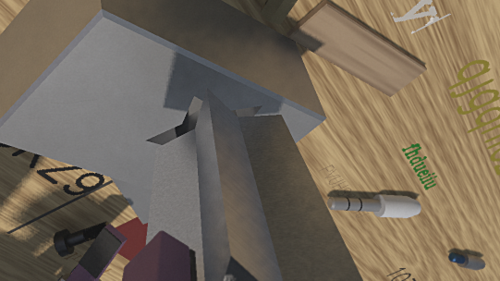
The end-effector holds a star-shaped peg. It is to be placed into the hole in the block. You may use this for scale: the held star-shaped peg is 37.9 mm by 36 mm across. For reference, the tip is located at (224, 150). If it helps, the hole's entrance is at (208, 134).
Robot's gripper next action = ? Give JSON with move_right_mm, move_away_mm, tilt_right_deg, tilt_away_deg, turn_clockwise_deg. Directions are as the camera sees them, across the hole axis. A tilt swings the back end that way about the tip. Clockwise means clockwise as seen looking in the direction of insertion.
{"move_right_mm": -3.5, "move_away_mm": 15.2, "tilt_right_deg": 2, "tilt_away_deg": 35, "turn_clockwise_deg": -1}
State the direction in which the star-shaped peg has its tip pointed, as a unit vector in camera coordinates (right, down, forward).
[-0.05, -0.15, 0.99]
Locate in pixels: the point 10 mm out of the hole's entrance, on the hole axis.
(214, 159)
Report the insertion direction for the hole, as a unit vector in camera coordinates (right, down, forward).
[-0.20, -0.66, 0.72]
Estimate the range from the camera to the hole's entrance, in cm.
22.3 cm
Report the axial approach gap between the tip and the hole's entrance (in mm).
18.4
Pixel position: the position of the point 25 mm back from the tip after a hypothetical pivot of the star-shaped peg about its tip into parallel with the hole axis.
(244, 226)
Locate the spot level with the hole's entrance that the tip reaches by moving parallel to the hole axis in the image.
(211, 103)
